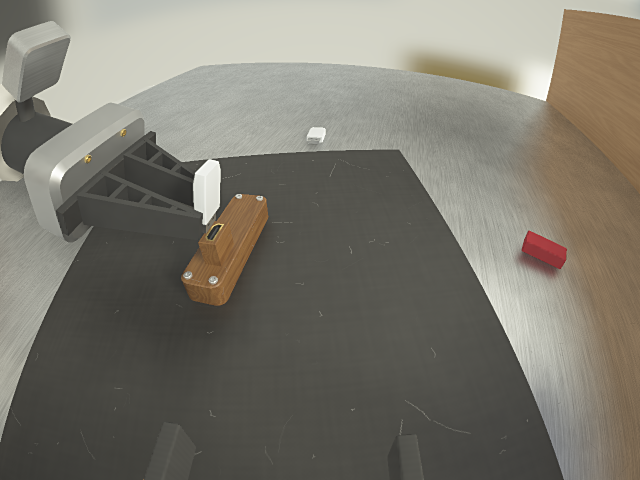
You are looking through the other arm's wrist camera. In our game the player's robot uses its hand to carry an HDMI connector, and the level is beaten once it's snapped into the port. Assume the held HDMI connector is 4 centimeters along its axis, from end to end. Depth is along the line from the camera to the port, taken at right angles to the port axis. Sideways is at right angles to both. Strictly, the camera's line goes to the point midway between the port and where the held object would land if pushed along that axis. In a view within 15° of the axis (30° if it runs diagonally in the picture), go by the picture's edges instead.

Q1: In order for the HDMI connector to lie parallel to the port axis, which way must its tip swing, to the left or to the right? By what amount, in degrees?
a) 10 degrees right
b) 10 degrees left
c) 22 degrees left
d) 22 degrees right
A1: a
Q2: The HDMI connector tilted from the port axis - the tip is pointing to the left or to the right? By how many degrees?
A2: left, 10 degrees
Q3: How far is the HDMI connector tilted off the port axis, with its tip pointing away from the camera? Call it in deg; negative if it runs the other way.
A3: 7
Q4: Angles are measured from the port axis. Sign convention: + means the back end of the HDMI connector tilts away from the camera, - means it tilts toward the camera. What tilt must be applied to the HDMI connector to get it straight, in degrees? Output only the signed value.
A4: +7
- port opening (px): (213, 231)
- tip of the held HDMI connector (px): (207, 225)
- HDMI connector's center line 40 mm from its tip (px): (207, 168)
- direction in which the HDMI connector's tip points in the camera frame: [-0.21, 0.72, 0.67]
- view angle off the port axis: 53 degrees
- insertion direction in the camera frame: [0.00, 0.75, 0.66]
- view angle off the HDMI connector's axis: 48 degrees
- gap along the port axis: 6.8 mm
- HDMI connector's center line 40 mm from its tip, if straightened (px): (192, 166)
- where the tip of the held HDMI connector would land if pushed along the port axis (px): (210, 234)
